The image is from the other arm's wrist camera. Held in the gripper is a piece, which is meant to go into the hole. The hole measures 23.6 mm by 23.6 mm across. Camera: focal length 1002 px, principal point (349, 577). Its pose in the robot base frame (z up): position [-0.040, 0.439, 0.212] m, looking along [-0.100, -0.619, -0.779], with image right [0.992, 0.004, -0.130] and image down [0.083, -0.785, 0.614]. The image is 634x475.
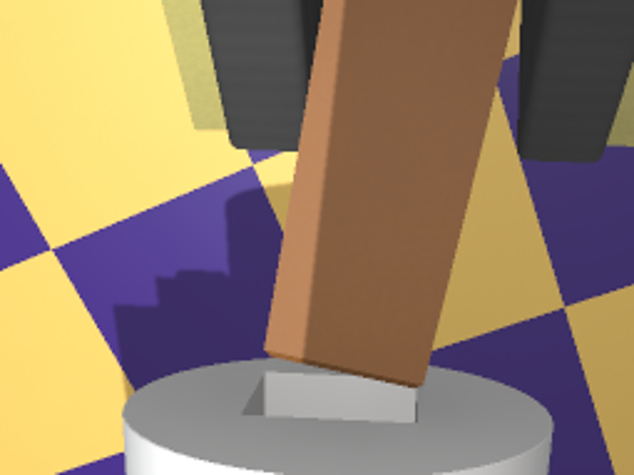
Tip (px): (347, 355)
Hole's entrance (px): (335, 395)
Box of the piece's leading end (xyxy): [270, 326, 414, 388]
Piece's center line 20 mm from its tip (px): (378, 205)
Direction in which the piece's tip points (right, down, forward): [-0.20, 0.88, 0.43]
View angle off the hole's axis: 74.8 deg
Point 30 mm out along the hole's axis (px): (341, 171)
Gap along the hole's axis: 6.6 mm
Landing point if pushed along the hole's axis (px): (346, 402)
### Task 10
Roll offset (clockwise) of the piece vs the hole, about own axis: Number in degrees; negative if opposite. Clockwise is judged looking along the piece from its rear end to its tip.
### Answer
0.0
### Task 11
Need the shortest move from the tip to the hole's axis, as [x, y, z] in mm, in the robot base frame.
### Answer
[-2.0, -0.7, -3.1]
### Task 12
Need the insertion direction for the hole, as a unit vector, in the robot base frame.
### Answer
[0.00, -0.97, 0.22]
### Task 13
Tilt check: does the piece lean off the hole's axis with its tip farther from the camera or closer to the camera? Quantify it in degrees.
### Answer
0.9 deg farther
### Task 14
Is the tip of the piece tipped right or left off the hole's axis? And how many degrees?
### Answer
9.9 deg left
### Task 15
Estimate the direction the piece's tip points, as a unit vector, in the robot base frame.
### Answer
[-0.17, -0.96, 0.23]
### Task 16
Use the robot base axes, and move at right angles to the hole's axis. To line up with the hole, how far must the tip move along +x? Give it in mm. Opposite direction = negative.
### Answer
-2.0
